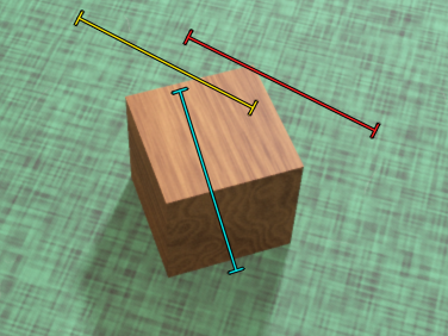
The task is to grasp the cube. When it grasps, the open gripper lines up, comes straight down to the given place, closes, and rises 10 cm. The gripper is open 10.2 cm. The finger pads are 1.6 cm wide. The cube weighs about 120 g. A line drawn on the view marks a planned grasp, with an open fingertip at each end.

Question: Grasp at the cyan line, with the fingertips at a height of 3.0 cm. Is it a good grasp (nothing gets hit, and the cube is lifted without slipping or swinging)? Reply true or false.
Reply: true
